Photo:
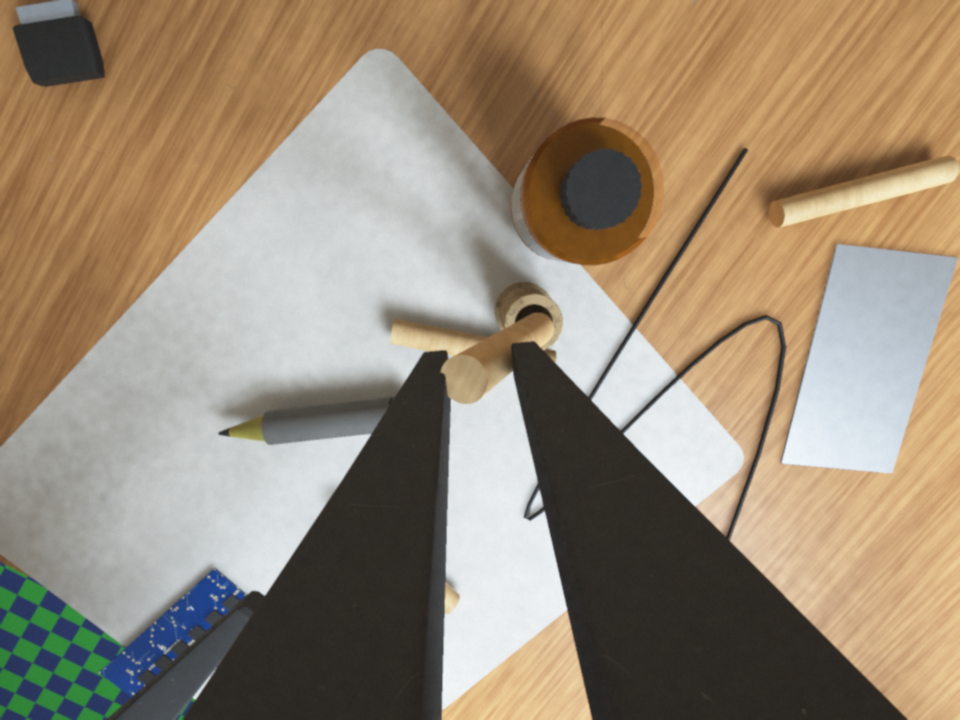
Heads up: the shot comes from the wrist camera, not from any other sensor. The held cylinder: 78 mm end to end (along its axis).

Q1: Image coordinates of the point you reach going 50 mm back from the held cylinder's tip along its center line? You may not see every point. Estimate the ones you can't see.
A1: (499, 355)

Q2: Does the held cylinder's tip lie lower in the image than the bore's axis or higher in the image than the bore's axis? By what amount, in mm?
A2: 0.0 mm

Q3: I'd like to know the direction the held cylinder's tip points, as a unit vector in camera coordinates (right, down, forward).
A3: [0.33, -0.21, 0.92]

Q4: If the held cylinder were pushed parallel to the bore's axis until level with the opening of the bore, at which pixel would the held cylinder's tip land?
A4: (533, 323)

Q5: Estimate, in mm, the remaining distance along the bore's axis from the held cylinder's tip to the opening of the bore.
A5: Can't tell exactly when looking along the axis: roughly 0 to 16 mm. A side view would help.

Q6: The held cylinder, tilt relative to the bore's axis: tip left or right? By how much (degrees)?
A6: right, 21°

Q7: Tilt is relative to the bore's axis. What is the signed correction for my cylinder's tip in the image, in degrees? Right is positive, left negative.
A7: -21°

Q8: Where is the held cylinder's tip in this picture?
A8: (538, 328)

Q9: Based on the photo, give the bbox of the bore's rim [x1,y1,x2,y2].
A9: [514, 304, 552, 342]

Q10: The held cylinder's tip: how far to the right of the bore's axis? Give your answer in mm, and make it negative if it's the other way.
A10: 0.0

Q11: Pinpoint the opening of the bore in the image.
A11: (533, 323)

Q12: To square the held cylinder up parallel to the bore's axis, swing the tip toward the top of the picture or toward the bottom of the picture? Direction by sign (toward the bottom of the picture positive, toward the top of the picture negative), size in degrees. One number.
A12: 0

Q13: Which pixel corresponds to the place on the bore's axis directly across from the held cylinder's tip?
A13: (538, 328)

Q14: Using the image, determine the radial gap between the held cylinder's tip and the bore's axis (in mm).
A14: 0.0 mm
